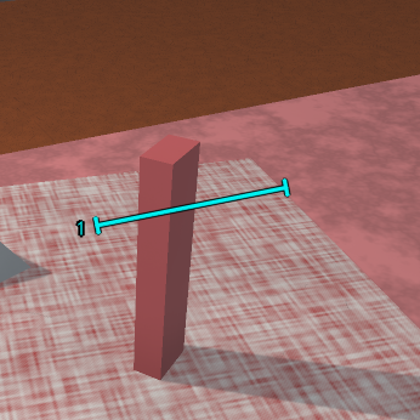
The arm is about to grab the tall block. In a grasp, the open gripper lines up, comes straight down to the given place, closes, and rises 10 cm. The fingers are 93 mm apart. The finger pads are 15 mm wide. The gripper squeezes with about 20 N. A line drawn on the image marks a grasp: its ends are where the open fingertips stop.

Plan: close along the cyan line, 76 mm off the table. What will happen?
A finger catches its edge, and pushes it aside.
